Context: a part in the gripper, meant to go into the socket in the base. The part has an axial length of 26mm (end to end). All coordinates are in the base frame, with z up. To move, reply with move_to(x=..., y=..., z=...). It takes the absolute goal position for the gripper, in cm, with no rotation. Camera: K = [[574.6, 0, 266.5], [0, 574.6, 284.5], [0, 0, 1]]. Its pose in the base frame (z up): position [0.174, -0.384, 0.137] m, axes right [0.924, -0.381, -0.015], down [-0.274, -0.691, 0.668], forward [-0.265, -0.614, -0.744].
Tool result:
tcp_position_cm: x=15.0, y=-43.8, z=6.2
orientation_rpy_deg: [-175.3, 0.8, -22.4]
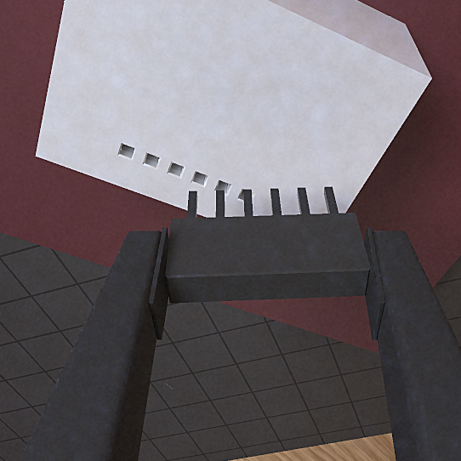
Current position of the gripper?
x=15.0, y=-43.8, z=6.2
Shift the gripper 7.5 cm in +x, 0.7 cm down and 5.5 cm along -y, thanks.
move_to(x=22.5, y=-49.3, z=5.5)
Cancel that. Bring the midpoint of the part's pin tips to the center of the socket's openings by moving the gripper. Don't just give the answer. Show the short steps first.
Now at x=15.0, y=-43.8, z=6.2
Move by x=-1.5, y=0.4, z=-0.9
x: 15.0 - 1.5 = 13.5
y: -43.8 + 0.4 = -43.4
z: 6.2 - 0.9 = 5.3
Answer: move_to(x=13.5, y=-43.4, z=5.3)
